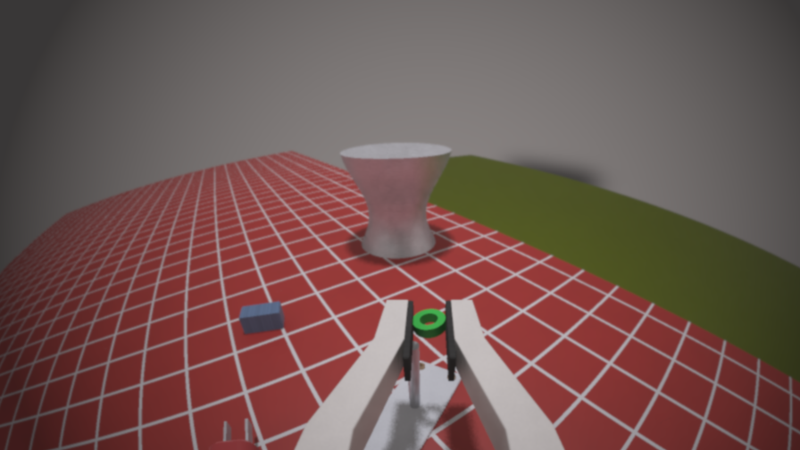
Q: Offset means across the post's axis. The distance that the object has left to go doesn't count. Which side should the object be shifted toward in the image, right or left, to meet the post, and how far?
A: Left, 8.0 mm
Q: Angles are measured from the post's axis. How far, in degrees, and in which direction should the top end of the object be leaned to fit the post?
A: 8° to the right
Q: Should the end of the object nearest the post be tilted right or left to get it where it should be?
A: left
